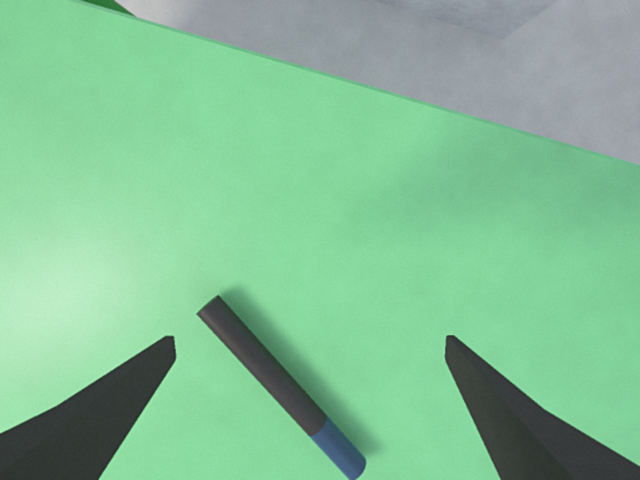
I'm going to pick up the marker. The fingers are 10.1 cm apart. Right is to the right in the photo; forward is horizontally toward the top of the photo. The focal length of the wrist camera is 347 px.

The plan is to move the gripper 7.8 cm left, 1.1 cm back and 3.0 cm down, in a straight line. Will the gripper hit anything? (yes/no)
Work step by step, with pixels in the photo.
Path of the gripper's tip: (308, 346) to (147, 332)
Height above the table: 7.4 cm to 4.5 cm
Nothing is in the way.
Answer: no

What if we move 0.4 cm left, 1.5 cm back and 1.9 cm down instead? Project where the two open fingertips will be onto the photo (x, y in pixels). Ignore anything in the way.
(187, 353) and (417, 354)

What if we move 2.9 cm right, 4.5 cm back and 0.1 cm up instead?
(255, 450) and (511, 453)

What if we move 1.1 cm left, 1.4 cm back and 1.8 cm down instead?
(171, 355) and (402, 355)
